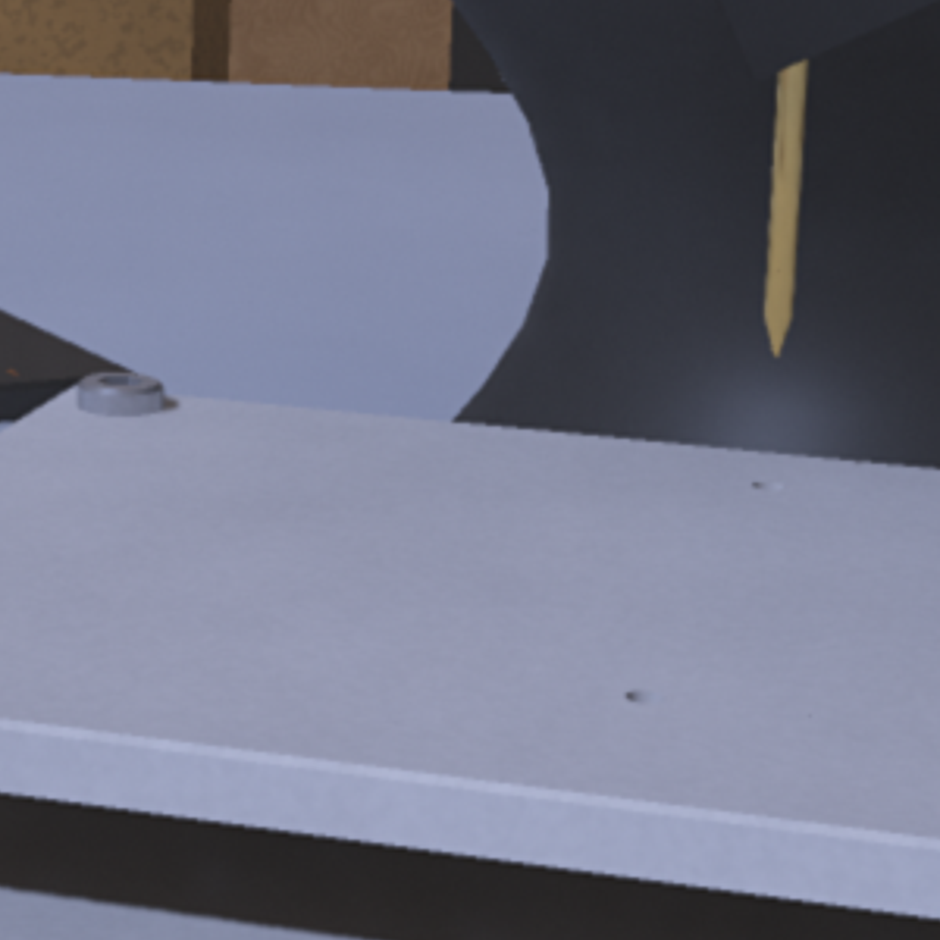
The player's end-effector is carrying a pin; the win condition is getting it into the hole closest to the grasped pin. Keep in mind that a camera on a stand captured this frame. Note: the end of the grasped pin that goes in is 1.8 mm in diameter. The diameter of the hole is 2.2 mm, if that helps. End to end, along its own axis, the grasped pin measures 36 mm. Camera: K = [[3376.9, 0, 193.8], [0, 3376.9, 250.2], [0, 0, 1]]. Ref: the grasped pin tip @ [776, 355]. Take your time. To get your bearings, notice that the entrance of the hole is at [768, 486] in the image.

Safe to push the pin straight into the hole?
Yes. It's lined up and straight, so push it straight in.
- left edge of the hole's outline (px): [752, 484]
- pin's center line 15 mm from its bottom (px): [789, 128]
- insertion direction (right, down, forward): [-0.03, 0.98, 0.18]
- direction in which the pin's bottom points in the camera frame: [-0.03, 0.98, 0.18]
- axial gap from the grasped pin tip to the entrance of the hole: 8.8 mm
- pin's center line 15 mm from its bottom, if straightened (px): [790, 128]
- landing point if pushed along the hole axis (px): [768, 486]
